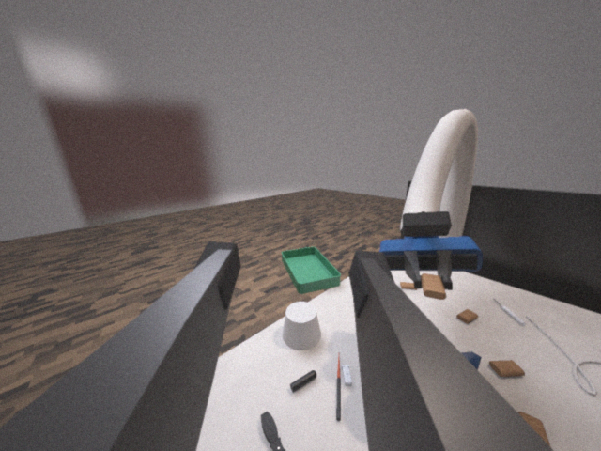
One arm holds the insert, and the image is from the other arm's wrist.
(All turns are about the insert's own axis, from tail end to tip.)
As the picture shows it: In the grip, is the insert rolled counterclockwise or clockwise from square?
clockwise
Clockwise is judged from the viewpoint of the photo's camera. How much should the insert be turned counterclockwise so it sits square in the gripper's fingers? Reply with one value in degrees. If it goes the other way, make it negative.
11
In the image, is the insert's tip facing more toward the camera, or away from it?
toward
